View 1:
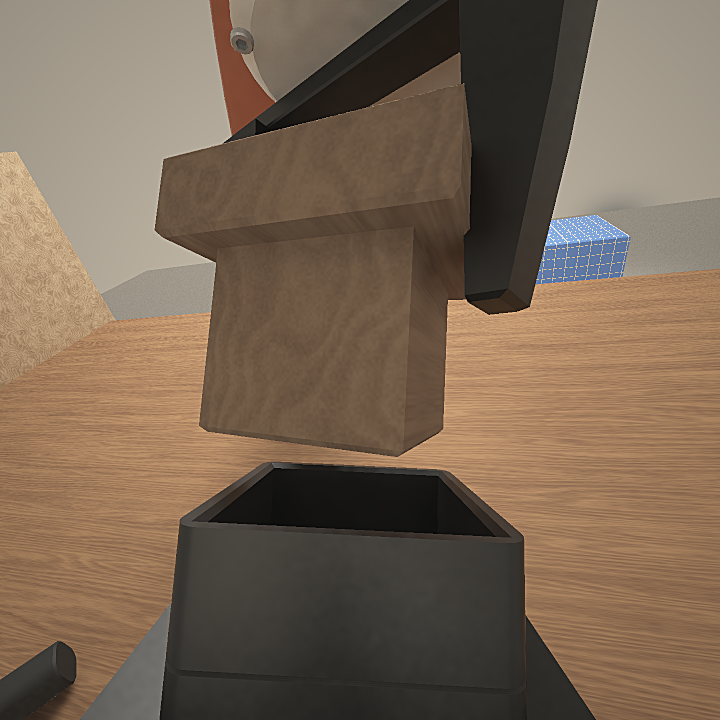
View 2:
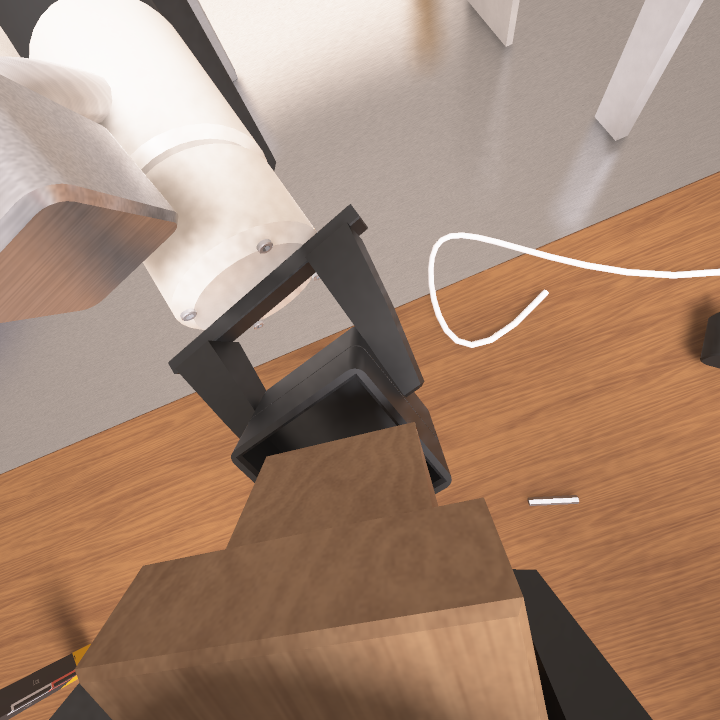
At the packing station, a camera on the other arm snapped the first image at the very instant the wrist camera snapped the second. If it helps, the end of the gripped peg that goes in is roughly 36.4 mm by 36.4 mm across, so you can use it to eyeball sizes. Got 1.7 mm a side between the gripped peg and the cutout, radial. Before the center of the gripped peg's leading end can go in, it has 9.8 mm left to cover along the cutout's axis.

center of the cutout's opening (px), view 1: [354, 488]
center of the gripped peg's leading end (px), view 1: [337, 432]
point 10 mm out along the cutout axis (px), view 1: [356, 434]
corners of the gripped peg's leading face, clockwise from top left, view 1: [207, 431], [306, 420], [437, 433], [397, 457]
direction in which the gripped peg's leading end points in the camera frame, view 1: [-0.06, 0.99, -0.10]
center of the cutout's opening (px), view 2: [342, 469]
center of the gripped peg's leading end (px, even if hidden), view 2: [360, 496]
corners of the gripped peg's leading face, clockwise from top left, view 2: [273, 456], [410, 424], [442, 533], [318, 557]
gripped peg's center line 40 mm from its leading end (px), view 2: [352, 694]
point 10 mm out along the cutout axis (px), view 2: [340, 496]
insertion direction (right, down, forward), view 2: [0.01, -0.36, 0.93]
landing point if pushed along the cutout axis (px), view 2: [360, 470]
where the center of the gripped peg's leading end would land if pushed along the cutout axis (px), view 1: [335, 483]

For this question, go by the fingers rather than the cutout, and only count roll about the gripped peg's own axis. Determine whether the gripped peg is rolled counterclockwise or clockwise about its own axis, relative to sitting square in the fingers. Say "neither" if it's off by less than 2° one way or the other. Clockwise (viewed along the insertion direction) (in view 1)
counterclockwise

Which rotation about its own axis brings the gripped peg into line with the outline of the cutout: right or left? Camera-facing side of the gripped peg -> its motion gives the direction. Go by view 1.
right

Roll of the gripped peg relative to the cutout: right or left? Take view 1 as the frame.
left

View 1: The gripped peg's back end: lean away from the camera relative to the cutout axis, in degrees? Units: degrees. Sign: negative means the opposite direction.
-1.3

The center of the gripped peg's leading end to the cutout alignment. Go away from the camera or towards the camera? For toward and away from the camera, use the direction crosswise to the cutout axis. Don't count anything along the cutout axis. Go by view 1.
towards

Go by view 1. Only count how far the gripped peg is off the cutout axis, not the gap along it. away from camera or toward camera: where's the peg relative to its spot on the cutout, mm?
away from camera, 3.5 mm

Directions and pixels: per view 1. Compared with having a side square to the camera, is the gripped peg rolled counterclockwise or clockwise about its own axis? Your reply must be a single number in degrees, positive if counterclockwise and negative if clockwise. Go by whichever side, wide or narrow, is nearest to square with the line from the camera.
-24.5

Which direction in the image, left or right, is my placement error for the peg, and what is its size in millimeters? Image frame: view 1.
Left, 3.7 mm

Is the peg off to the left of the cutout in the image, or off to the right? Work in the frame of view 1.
It's off to the left.

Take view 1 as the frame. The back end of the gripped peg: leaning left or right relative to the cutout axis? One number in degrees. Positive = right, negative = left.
+1.0
